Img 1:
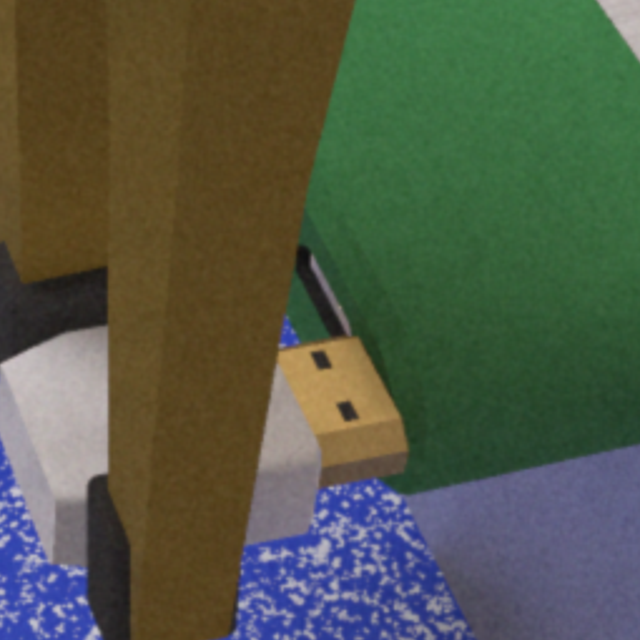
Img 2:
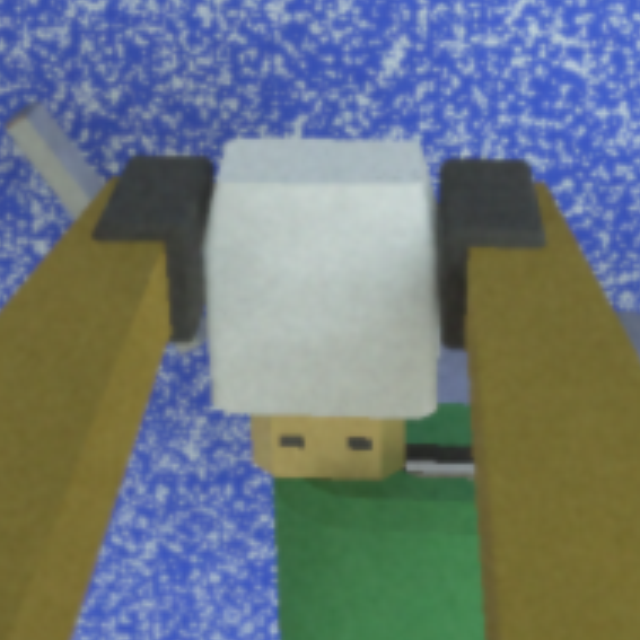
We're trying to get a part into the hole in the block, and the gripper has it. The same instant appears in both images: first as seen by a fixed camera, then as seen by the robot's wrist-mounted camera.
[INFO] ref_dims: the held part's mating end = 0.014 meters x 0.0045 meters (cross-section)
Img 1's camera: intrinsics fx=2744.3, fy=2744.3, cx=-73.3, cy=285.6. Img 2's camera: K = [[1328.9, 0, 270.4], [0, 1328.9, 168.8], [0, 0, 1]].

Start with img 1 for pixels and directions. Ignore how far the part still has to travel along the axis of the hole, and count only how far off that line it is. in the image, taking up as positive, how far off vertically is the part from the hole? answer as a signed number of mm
-8.7 mm

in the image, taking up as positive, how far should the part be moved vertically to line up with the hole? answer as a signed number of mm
+8.7 mm

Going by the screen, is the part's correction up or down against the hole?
The correction is up on the screen.

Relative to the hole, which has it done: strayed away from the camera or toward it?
toward
